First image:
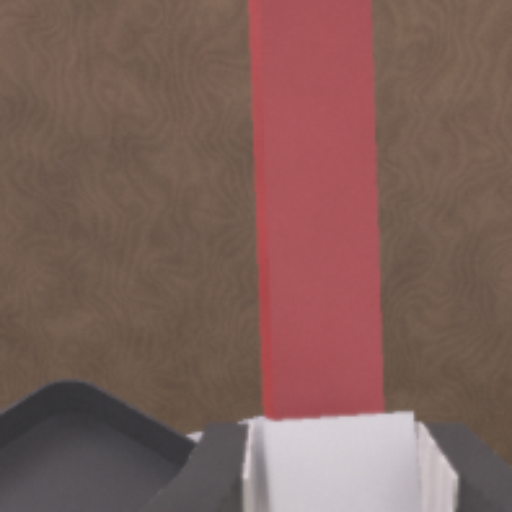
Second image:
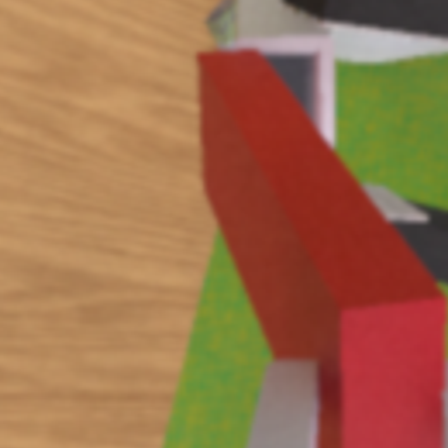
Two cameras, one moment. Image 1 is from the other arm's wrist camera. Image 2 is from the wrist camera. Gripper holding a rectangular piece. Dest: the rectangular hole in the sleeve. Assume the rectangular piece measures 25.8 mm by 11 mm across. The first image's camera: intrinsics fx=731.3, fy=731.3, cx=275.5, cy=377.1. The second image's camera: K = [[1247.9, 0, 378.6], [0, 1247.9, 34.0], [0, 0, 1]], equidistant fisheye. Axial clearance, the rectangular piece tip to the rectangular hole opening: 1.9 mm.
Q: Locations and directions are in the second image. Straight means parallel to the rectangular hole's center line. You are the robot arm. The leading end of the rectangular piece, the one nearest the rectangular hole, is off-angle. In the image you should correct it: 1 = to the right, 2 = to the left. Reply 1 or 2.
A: 1

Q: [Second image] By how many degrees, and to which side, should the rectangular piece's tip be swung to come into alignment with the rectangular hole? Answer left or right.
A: 10 degrees, right

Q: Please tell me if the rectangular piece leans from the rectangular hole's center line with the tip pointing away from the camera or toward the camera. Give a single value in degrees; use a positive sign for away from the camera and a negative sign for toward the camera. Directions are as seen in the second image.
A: 1

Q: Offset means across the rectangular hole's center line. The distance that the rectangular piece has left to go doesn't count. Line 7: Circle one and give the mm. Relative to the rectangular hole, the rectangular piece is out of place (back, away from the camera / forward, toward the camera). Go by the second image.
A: Forward, toward the camera, 2 mm

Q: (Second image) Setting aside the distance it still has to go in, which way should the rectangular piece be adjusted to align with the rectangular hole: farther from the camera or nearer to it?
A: Farther

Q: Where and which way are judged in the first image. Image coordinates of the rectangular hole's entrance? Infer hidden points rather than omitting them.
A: (328, 420)

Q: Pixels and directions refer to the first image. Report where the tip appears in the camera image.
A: (322, 416)

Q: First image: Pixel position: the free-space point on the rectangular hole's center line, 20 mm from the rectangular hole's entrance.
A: (319, 330)

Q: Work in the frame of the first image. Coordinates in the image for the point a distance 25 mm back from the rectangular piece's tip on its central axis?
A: (319, 308)

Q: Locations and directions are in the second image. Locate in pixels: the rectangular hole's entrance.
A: (285, 123)

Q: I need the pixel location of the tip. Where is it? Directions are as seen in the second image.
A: (229, 118)

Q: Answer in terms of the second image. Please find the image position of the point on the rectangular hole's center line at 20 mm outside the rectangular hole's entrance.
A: (288, 160)

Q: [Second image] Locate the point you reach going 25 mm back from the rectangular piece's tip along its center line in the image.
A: (253, 162)

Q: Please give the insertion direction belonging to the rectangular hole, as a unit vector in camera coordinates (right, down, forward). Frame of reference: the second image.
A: [-0.10, -0.24, 0.97]

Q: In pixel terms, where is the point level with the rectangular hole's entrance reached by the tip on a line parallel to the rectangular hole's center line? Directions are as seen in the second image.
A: (229, 115)

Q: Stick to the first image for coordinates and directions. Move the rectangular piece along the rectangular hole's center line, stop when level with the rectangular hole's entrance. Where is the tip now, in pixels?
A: (323, 424)

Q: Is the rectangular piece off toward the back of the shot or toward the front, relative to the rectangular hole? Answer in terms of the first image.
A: Toward the back

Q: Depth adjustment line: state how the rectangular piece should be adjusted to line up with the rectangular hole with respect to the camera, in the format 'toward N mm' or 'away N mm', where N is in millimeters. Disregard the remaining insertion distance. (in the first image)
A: toward 10 mm
